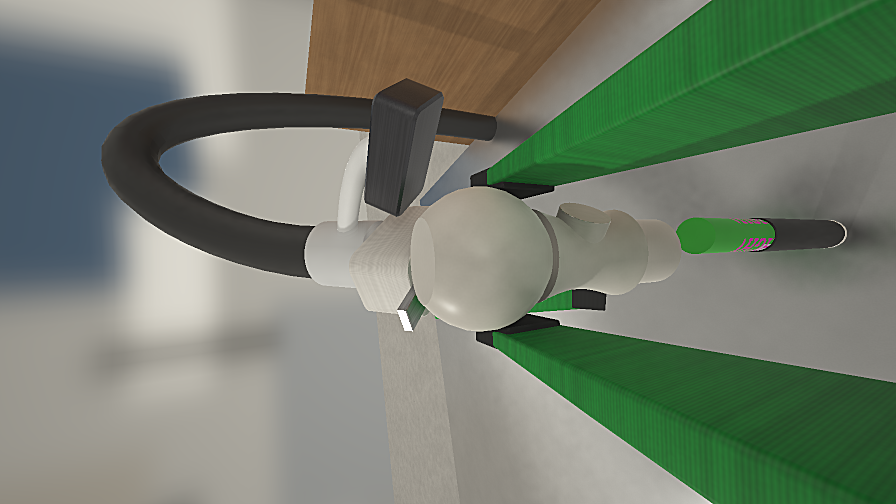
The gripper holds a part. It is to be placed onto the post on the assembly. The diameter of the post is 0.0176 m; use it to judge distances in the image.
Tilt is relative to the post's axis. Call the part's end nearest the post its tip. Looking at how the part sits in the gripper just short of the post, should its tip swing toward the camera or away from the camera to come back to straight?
Its tip should swing 6° away from the camera.
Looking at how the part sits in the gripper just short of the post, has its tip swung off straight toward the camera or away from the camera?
Its tip has swung 6° toward the camera.
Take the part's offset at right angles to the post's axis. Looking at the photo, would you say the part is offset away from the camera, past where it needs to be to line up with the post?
No
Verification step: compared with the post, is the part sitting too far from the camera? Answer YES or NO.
NO
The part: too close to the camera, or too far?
Too close
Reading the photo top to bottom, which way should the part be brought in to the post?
Toward the top
